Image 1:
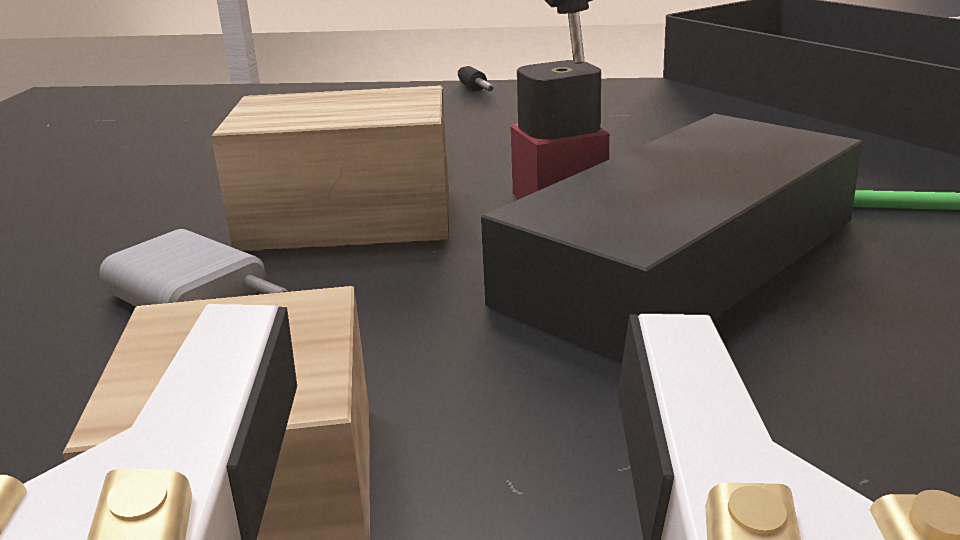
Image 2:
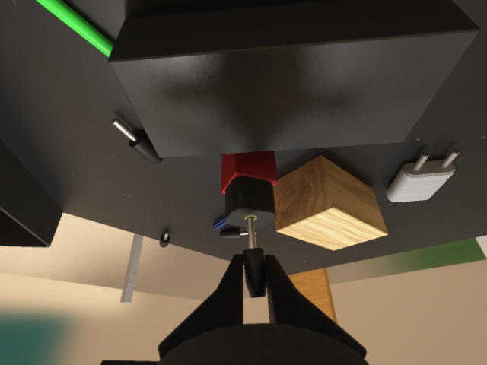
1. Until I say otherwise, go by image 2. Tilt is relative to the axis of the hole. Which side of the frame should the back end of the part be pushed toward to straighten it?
Left
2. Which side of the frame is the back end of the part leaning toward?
Right
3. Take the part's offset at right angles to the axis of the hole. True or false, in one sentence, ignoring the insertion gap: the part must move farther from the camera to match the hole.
True, it must move farther from the camera.
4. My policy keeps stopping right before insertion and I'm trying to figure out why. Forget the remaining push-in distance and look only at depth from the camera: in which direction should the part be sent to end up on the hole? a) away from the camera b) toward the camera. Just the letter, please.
a
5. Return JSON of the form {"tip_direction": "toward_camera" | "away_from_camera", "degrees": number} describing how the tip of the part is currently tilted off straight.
{"tip_direction": "toward_camera", "degrees": 6.2}
